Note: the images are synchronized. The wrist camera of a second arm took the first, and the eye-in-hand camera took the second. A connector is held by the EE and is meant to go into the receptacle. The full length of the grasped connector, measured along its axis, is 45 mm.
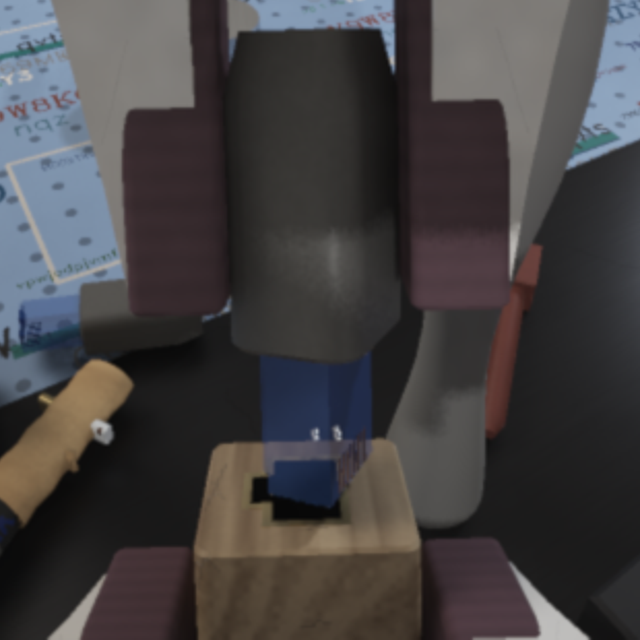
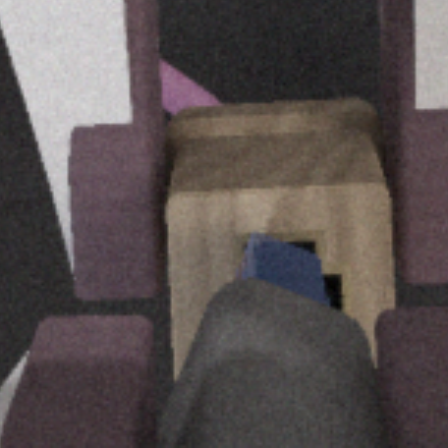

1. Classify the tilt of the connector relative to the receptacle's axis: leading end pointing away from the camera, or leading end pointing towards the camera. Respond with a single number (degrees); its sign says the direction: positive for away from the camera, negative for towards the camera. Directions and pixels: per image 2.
0.0
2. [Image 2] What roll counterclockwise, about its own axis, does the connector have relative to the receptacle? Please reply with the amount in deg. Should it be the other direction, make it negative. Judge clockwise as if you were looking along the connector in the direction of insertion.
-24.8
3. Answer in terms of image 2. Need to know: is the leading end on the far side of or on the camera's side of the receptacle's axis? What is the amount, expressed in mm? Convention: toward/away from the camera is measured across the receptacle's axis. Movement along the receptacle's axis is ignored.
camera's side, 2 mm
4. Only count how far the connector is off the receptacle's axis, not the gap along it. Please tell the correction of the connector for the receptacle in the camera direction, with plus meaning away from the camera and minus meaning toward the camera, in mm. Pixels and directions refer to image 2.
+2 mm
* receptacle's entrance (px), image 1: [305, 488]
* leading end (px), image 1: [322, 473]
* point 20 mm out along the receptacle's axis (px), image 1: [300, 303]
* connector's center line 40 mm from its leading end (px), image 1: [312, 82]
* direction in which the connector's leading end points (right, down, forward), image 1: [0.03, 0.99, 0.13]
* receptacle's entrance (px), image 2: [283, 304]
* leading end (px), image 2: [263, 299]
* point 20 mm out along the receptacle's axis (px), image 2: [290, 424]
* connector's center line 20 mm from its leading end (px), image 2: [266, 422]
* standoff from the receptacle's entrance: 2 mm
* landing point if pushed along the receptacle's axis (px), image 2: [263, 287]
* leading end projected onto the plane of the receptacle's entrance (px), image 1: [323, 496]
